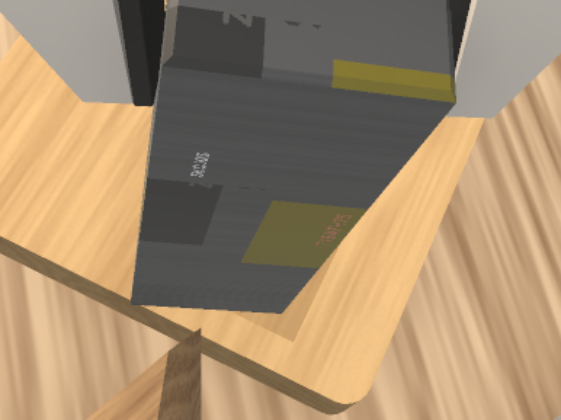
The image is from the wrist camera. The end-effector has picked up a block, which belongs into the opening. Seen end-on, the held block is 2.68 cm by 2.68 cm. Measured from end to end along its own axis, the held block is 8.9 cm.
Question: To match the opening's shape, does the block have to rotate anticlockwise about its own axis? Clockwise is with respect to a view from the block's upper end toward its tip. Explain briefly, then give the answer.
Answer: Across its tip, its midline runs from [142, 232] to [279, 243]
Matched to the opening, that would run from [151, 206] to [272, 269]
So it's rolled about 24° anticlockwise
So: no
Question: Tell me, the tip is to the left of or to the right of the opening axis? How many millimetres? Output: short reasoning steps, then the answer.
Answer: Tip at [212, 238], opening at [260, 246]
Gap along the axis ≈ 20.0 mm
Pushed straight in, it lands at [212, 265]
Its miss has a component of 46.9 px to the left
Scale that way ≈ 4.82 px/mm
Offset = 46.9 / 4.82 = 9.7 mm
So: left, 9.7 mm
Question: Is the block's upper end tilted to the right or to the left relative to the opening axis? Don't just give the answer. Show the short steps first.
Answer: Tip at [212, 238]
50 mm back along its center line: [255, 126]
If it were straight, that would be at [211, 133]
The difference has a component of 43.6 px to the right
At about 7.56 px/mm, that's 43.6 / 7.56 = 5.8 mm
Its upper end leans asin(5.8 / 50) = 7° that way, so its tip points to the left
So: right
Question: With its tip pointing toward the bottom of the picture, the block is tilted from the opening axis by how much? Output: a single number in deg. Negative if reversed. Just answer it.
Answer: 2
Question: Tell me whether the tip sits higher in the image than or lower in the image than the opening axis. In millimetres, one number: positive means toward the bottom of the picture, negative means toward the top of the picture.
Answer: 4.5
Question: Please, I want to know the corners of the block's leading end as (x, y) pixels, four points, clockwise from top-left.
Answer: [149, 168], [281, 181], [276, 310], [135, 301]
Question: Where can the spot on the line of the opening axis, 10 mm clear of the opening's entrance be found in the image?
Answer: [263, 232]
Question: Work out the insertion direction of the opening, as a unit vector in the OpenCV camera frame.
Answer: [-0.14, 0.40, 0.91]
